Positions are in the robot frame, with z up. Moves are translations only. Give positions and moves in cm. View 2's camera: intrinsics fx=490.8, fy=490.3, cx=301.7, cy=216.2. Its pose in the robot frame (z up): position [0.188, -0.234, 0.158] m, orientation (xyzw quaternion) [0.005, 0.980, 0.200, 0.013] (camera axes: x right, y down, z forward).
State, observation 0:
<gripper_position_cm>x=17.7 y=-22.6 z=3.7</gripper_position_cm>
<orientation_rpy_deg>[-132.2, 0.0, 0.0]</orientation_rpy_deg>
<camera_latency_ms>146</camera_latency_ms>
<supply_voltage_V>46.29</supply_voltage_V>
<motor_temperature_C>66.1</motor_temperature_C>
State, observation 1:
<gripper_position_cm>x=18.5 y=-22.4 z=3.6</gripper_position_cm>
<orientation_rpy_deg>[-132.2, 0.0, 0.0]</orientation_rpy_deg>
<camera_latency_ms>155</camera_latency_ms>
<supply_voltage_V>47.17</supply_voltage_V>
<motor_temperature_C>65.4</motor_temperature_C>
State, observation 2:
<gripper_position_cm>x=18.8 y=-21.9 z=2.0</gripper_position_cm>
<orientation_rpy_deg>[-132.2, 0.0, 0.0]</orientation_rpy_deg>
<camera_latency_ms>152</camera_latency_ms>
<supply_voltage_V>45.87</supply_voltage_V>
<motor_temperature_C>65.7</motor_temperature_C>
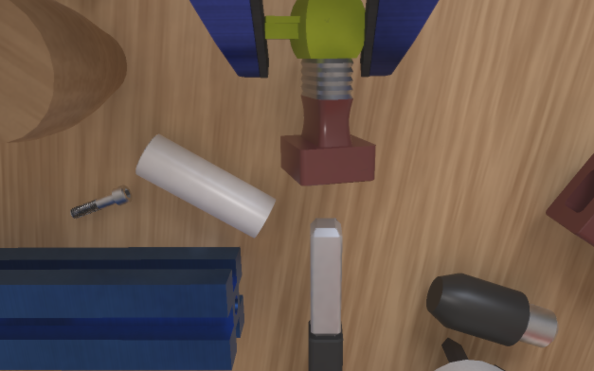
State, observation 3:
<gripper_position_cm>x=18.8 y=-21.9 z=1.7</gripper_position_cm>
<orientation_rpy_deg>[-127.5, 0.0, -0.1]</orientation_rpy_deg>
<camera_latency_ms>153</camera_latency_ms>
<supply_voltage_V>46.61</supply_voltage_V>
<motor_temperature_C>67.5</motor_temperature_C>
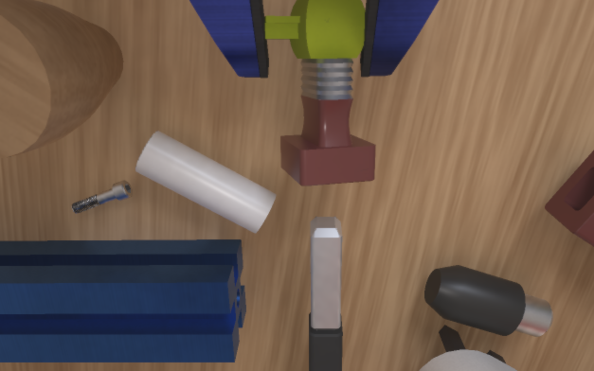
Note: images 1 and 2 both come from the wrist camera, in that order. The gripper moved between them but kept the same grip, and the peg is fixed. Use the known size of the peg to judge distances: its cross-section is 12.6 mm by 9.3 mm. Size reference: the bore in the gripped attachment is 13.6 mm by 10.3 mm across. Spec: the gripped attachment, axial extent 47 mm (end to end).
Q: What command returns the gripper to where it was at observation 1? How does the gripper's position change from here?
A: x=-0.3 y=-0.5 z=1.9
